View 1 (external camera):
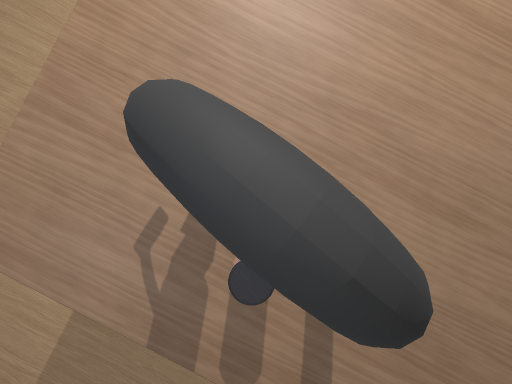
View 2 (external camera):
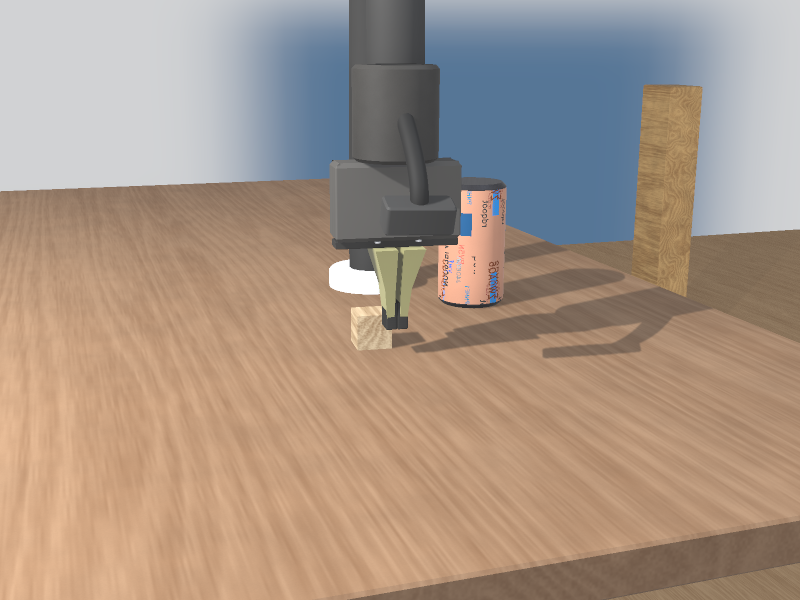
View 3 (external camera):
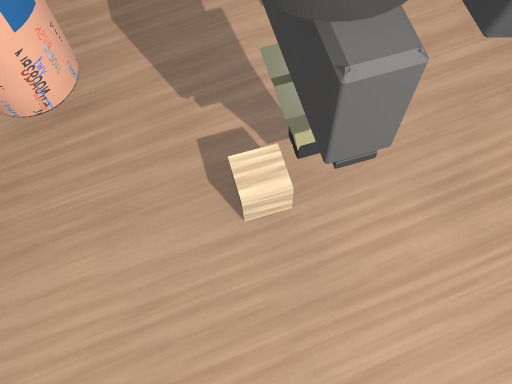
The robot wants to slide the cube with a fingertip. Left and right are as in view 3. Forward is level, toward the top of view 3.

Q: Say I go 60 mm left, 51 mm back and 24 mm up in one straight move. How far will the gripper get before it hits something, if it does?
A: About 10 mm
